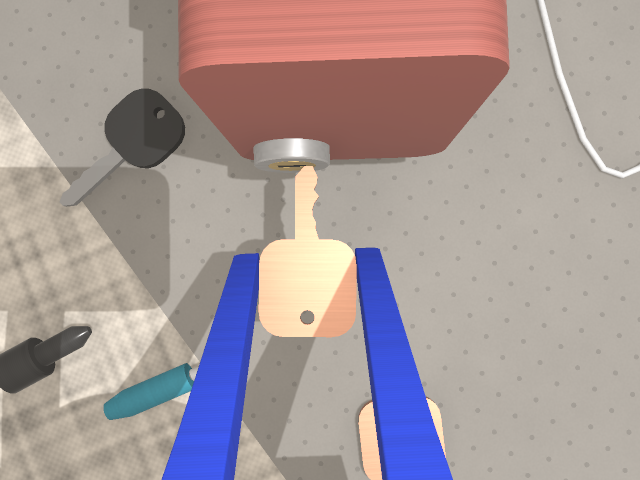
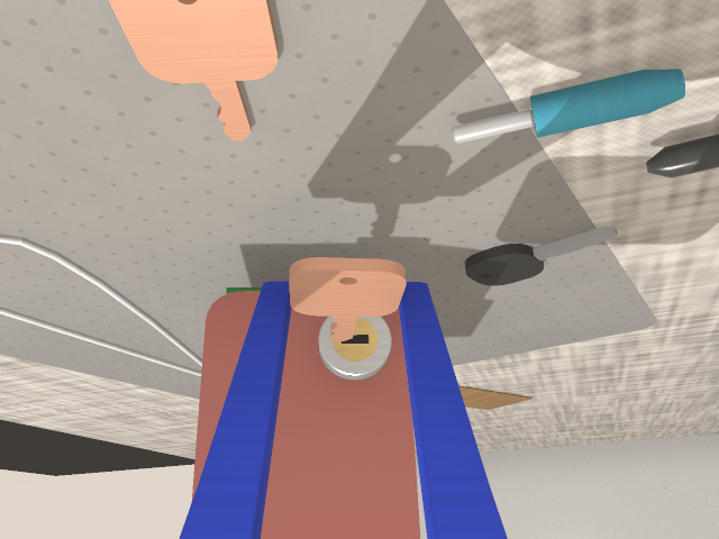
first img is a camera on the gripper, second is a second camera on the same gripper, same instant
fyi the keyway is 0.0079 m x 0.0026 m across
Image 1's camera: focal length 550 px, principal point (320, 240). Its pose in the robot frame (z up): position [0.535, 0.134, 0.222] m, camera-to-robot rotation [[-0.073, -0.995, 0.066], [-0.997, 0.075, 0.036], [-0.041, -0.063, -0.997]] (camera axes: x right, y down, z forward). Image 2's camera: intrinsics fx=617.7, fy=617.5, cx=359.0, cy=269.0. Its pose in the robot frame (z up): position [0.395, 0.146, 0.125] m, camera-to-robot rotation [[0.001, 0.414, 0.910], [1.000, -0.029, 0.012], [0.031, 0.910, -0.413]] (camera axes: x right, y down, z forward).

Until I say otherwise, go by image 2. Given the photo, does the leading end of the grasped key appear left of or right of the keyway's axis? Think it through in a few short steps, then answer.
Leading end at (339, 338), keyway at (355, 339)
Gap along the axis ≈ 0.2 mm
Pushed straight in, it lands at (339, 338)
Its miss has a component of 16.0 px left
Scale that way ≈ 3.45 px/mm
Offset = 16.0 / 3.45 = 4.6 mm
Final answer: left
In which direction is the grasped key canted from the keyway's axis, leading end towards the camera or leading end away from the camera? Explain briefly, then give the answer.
If it were straight, the grasped key would be seen about 18° from end-on
It's seen about 20° from end-on
Its tail end leans 20 - 18 = 2° away from the camera, so its leading end points towards the camera
Final answer: towards
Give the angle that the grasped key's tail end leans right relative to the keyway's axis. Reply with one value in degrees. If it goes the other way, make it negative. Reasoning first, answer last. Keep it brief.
Leading end at (339, 338)
30 mm back along its center line: (345, 296)
If it were straight, that would be at (341, 299)
The difference has a component of 3.2 px right
At about 4.07 px/mm, that's 3.2 / 4.07 = 0.8 mm
Its tail end leans asin(0.8 / 30) = 2° that way, so its leading end points left
Final answer: 2
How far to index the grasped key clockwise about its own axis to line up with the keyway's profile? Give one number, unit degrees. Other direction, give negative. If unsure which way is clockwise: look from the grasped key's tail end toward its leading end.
-2
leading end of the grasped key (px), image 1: (308, 166)
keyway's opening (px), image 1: (292, 166)
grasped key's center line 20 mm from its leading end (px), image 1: (308, 237)
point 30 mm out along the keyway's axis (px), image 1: (294, 273)
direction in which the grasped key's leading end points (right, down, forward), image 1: [0.01, -1.00, 0.03]
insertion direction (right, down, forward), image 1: [-0.02, -1.00, 0.06]
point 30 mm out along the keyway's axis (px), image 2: (360, 301)
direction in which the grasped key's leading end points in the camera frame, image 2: [-0.08, 0.44, 0.89]
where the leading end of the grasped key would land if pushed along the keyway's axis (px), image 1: (308, 165)
